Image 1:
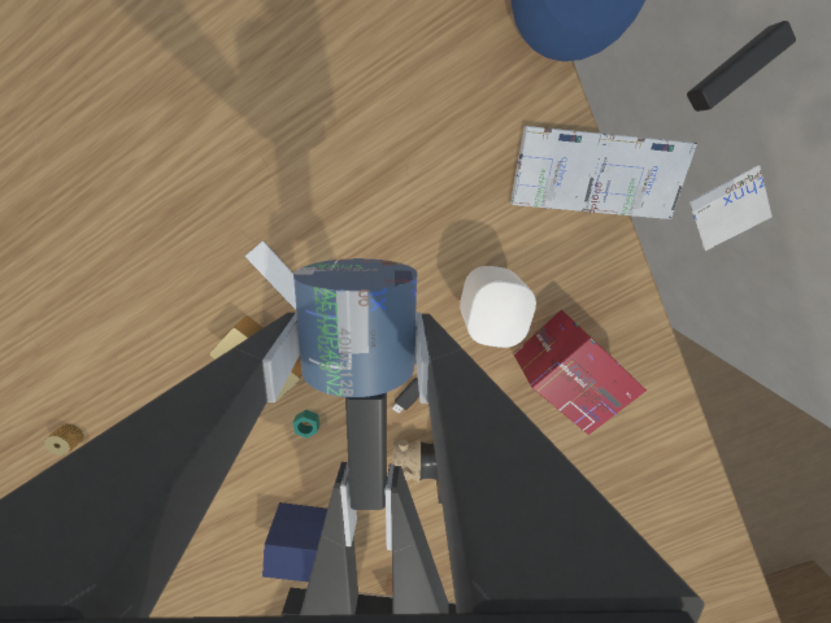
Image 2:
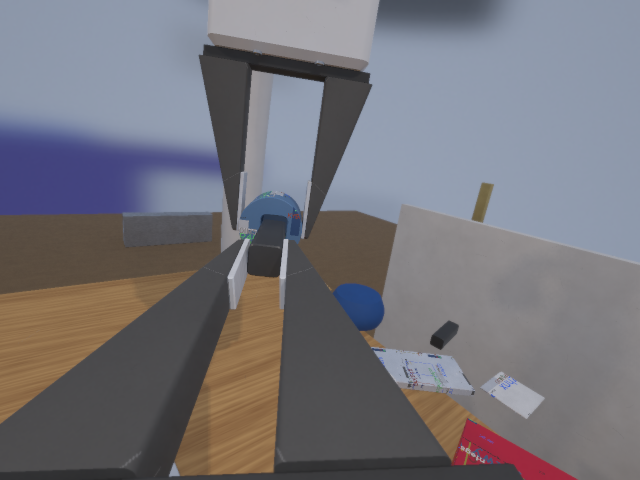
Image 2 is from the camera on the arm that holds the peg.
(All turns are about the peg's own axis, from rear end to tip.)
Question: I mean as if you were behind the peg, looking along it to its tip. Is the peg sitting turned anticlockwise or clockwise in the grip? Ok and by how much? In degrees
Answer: 6.3 degrees clockwise

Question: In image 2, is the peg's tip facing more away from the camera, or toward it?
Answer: Away

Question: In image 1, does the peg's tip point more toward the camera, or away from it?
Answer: Toward
